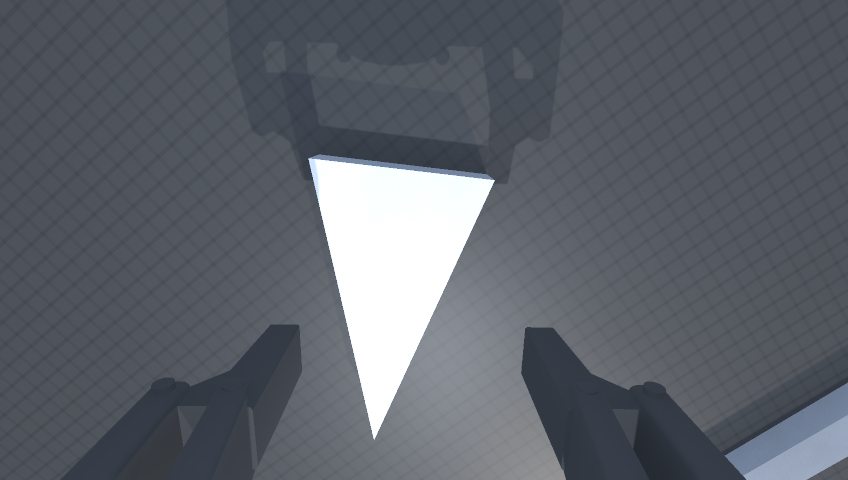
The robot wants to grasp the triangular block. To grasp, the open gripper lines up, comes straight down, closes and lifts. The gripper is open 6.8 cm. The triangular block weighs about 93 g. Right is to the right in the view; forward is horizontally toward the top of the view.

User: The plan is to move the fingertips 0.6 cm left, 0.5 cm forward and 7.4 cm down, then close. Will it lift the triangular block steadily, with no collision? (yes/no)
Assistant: yes

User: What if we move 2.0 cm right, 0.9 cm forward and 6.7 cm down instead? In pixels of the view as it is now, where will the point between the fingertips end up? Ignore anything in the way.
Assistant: [458, 255]

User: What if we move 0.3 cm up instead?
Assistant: [412, 354]

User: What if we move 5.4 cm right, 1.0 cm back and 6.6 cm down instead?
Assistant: [531, 295]

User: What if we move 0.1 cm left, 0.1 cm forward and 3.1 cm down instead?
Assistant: [411, 306]
